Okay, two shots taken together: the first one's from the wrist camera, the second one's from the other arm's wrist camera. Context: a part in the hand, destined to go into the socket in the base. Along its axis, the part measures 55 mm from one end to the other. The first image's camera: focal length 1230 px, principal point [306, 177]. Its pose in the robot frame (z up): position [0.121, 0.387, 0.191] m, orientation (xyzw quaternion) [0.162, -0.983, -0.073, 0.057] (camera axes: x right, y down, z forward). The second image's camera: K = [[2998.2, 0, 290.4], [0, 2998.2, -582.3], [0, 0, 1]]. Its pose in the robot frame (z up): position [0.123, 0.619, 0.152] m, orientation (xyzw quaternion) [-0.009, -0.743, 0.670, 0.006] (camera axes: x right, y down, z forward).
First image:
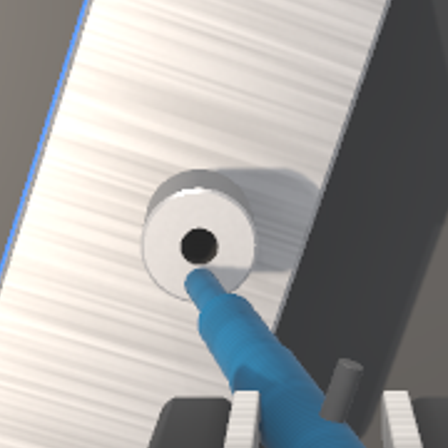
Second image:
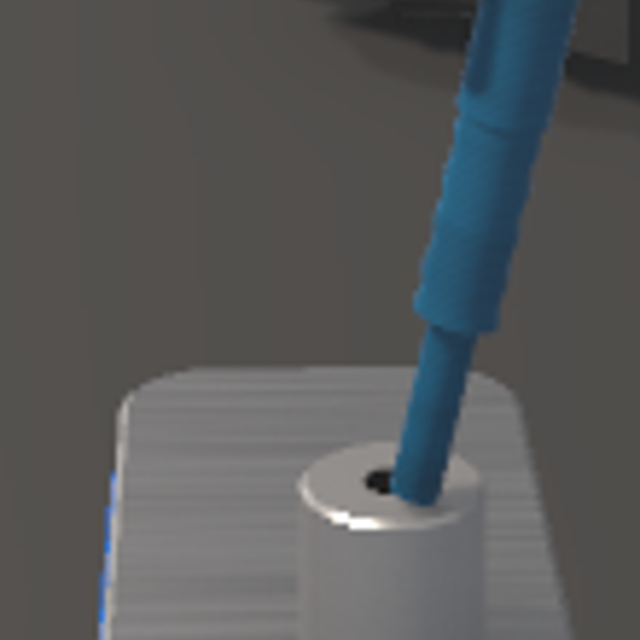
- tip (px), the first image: [199, 282]
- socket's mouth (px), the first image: [199, 246]
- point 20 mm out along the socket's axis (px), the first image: [199, 291]
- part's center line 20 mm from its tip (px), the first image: [243, 345]
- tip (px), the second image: [414, 493]
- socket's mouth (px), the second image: [393, 481]
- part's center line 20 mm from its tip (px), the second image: [478, 221]
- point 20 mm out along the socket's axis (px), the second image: [393, 208]
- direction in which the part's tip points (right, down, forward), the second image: [-0.22, 0.97, 0.10]
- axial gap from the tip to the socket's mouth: 0.9 mm
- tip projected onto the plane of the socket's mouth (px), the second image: [414, 505]
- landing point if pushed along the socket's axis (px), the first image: [199, 280]

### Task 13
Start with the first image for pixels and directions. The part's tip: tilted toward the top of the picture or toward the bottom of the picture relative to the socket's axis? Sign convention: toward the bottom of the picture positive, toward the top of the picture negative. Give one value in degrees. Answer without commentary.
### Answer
-4

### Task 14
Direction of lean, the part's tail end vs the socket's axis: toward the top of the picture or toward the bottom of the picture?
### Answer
down

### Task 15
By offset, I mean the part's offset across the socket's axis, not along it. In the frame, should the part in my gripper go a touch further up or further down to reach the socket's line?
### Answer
up

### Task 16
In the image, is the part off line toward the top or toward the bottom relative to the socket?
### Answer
Toward the bottom

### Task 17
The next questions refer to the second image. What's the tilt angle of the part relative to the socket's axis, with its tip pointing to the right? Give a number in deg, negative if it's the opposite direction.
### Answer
-13
